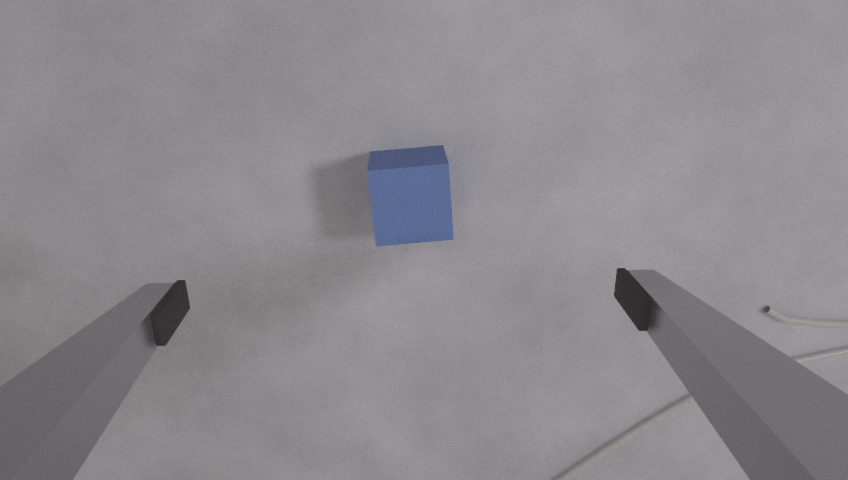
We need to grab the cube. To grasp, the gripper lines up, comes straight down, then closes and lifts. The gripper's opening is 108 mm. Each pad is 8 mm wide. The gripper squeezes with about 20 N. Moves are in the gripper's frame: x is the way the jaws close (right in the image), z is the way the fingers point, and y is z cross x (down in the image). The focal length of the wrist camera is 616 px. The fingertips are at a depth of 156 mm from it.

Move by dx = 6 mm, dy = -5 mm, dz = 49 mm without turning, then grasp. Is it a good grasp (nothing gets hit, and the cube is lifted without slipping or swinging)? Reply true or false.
false

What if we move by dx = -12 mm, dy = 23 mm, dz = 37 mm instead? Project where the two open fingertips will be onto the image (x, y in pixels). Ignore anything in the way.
(198, 307) and (534, 297)

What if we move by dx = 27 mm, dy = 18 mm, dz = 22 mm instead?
(312, 312) and (671, 301)

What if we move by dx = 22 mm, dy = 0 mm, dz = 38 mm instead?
(298, 236) and (643, 227)

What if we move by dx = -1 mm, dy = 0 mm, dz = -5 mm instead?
(178, 303) and (618, 291)

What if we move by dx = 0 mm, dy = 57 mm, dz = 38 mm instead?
(249, 392) and (561, 381)

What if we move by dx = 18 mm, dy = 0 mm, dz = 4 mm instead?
(262, 285) and (676, 273)

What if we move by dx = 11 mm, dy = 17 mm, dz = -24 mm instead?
(217, 407) and (689, 391)

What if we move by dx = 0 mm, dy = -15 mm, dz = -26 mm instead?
(137, 287) and (663, 272)
